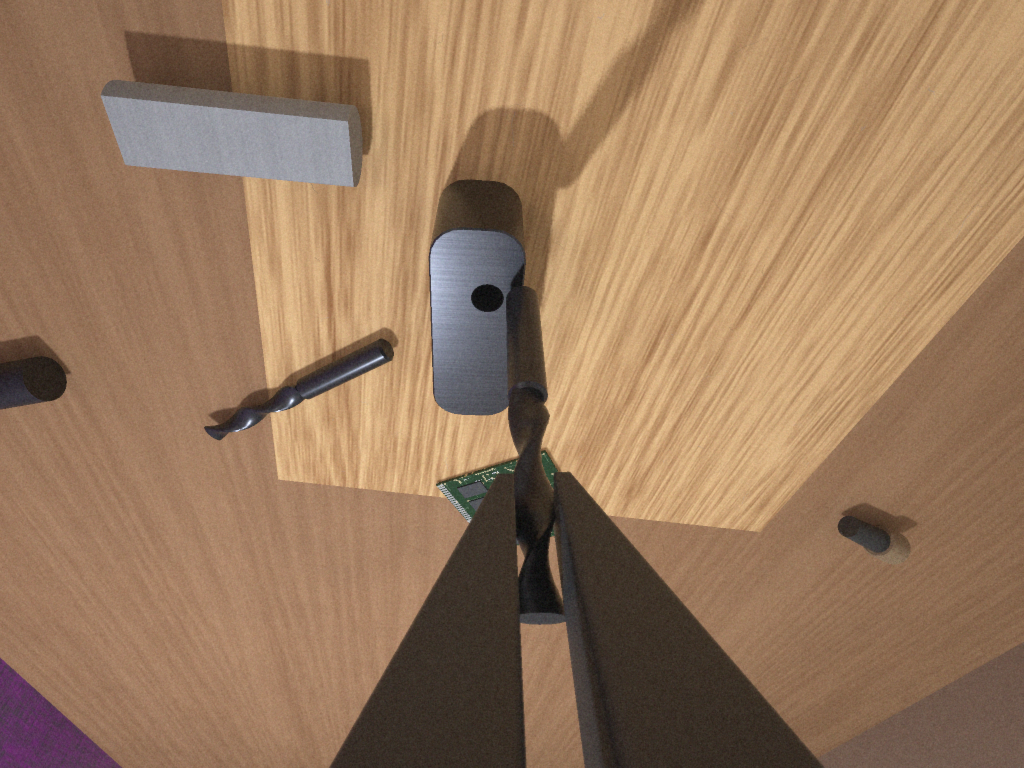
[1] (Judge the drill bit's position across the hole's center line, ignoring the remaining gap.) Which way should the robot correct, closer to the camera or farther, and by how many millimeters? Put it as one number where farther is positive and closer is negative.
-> +2 mm
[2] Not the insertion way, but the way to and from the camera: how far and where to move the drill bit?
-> 2 mm farther from the camera
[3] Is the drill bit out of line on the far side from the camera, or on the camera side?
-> On the camera side, 2 mm.
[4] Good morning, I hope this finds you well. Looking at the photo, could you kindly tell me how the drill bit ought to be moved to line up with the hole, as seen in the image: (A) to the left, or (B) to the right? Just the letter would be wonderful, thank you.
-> A
